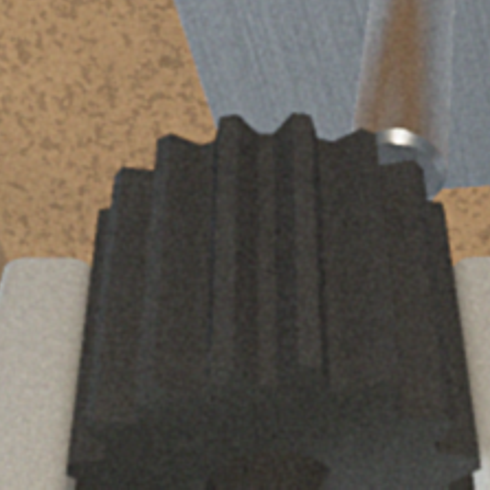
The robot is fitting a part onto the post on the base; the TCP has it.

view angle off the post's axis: 43°

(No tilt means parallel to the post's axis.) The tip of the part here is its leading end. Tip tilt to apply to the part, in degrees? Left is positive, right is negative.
-10°

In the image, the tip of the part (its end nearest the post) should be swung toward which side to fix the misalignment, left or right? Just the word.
right
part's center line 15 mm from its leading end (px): [272, 389]
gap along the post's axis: 13.6 mm

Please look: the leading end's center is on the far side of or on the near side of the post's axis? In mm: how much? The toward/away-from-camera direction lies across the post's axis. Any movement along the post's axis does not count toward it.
near side, 2.9 mm

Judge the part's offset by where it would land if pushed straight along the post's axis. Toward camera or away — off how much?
2.9 mm toward the camera.

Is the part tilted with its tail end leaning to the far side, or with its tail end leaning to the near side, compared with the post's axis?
far side

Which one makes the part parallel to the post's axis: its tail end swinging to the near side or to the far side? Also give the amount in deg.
near side, 7°
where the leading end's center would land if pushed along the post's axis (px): [291, 133]
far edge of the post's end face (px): [390, 206]

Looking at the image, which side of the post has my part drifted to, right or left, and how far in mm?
Left, 11.0 mm
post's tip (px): [396, 175]
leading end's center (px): [271, 233]
